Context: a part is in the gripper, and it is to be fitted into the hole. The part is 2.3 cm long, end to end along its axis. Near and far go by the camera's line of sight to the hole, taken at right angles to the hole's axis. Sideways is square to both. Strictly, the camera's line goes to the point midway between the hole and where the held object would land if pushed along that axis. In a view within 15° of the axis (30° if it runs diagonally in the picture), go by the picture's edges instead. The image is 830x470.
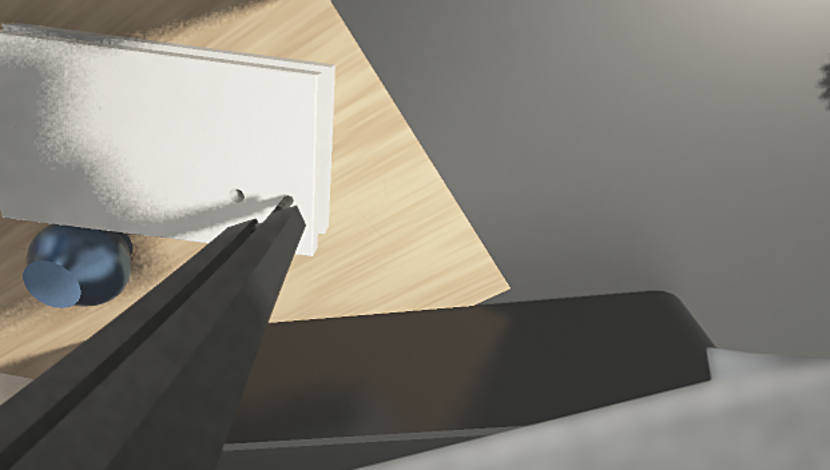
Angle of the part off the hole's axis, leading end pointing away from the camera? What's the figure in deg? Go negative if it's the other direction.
4
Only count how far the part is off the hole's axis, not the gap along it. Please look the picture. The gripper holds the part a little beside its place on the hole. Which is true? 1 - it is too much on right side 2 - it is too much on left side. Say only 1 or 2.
1
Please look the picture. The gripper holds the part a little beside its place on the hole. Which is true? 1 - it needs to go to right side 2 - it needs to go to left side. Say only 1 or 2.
2
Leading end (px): (288, 199)
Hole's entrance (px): (236, 195)
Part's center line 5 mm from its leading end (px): (283, 206)
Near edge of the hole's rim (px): (241, 190)
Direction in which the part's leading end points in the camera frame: [0.00, -0.33, 0.94]
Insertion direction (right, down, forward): [0.03, -0.38, 0.92]
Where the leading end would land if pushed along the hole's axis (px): (290, 197)
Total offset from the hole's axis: 16 mm
